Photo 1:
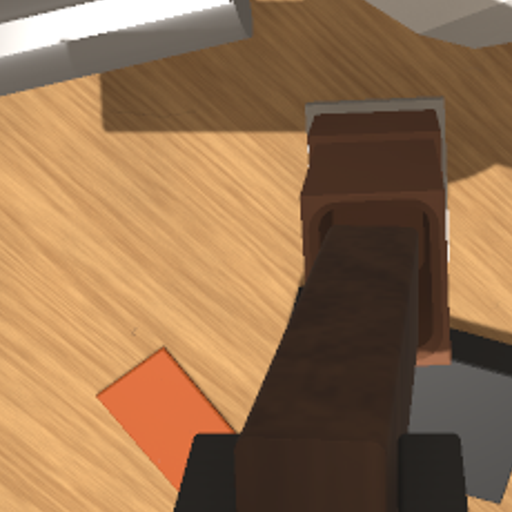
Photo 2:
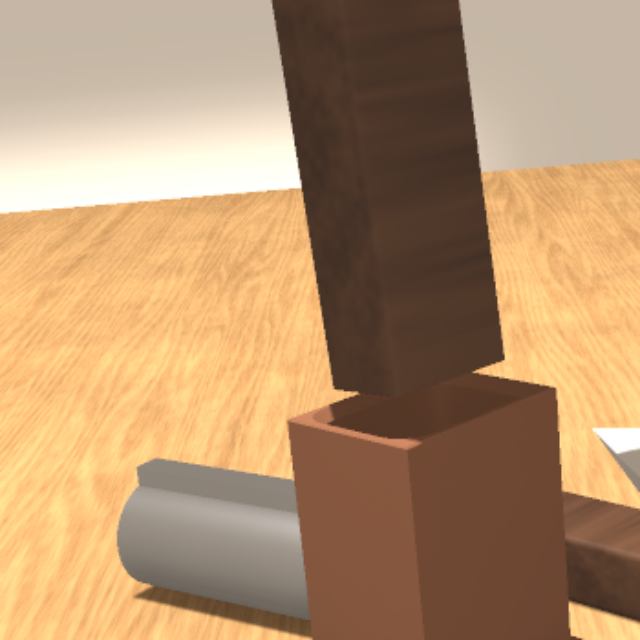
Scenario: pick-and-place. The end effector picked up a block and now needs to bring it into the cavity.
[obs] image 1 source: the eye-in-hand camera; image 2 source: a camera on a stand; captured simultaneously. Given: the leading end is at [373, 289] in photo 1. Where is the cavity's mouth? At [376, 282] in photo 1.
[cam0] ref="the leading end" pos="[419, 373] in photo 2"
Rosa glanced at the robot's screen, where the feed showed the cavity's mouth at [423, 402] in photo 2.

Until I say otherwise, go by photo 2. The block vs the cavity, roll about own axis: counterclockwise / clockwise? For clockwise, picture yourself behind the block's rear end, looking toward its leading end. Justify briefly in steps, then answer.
Across its leading end, its midline runs from [363, 393] to [473, 355]
Matched to the cavity, that would run from [365, 393] to [470, 355]
So it's rolled about 3° clockwise
Answer: clockwise
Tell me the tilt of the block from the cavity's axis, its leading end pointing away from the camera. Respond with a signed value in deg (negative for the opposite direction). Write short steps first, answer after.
If it were straight, the block would be seen about 74° from end-on
It's seen about 77° from end-on
Its rear end leans 77 - 74 = 3° farther from the camera, so its leading end points closer to the camera
Answer: -3
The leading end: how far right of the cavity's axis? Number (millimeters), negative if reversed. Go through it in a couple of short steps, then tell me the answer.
Leading end at [419, 373], cavity at [423, 402]
Gap along the axis ≈ 5.2 mm
Pushed straight in, it lands at [422, 401]
Its miss has a component of 0.6 px left
Scale that way ≈ 5.49 px/mm
Offset = 0.6 / 5.49 = 0.1 mm
Answer: -0.1
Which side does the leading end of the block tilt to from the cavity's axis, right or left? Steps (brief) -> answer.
Leading end at [419, 373]
50 mm back along its center line: [379, 93]
If it were straight, that would be at [395, 93]
The difference has a component of 16.2 px left
At about 5.83 px/mm, that's 16.2 / 5.83 = 2.8 mm
Its rear end leans asin(2.8 / 50) = 3° that way, so its leading end points right
Answer: right
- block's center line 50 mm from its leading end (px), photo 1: [345, 399]
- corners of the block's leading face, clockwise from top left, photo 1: [327, 224], [418, 226], [417, 352], [328, 349]
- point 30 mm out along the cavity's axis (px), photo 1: [375, 338]
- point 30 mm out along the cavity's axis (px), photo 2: [409, 239]
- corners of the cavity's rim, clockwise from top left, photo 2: [314, 416], [437, 371], [529, 388], [406, 438]
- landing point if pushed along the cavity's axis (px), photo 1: [373, 280]
